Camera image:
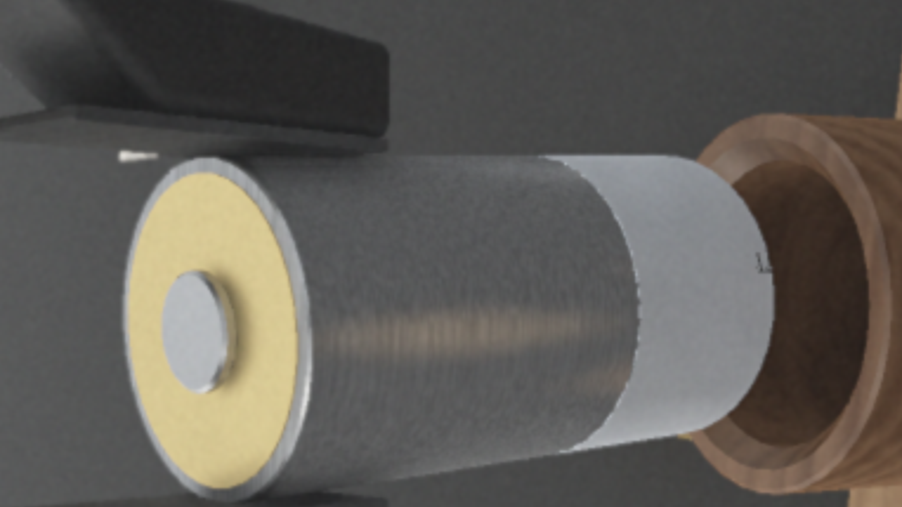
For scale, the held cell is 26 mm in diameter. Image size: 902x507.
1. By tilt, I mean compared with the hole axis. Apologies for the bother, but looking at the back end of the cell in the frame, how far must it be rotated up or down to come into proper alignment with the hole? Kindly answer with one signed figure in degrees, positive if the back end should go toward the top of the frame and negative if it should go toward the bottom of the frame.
+3°
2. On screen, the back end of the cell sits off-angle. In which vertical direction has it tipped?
Down
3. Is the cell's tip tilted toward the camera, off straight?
No.
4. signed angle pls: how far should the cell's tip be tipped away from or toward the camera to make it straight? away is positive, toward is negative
-14°
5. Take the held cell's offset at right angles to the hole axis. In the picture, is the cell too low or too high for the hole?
It's too high in the picture.
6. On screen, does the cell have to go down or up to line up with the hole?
Down
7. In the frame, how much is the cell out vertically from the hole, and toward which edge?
0.9 mm, toward the top edge
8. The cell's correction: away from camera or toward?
Toward the camera.
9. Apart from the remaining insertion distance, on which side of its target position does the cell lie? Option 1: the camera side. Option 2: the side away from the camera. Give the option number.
2
